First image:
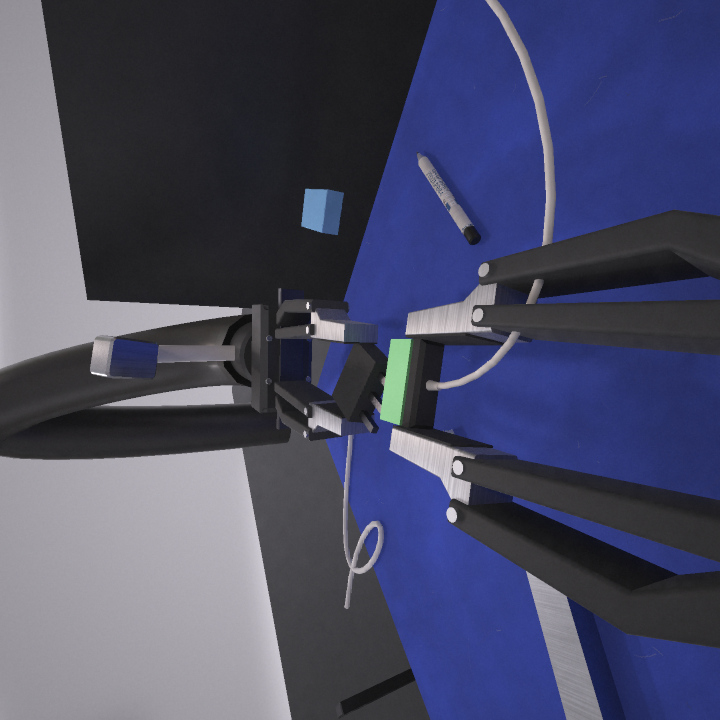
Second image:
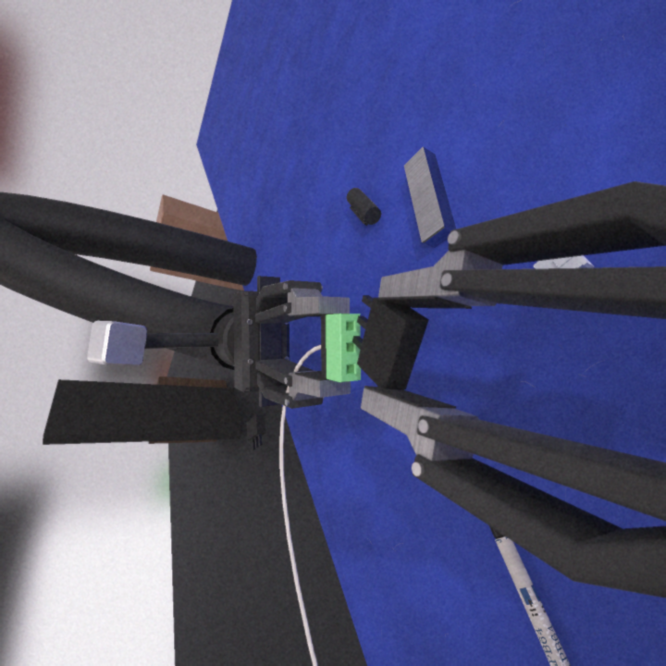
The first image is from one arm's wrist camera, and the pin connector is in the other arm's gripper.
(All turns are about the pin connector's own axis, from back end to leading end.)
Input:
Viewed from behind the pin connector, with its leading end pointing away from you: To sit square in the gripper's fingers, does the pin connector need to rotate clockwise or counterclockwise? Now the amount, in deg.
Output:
clockwise, 12 deg
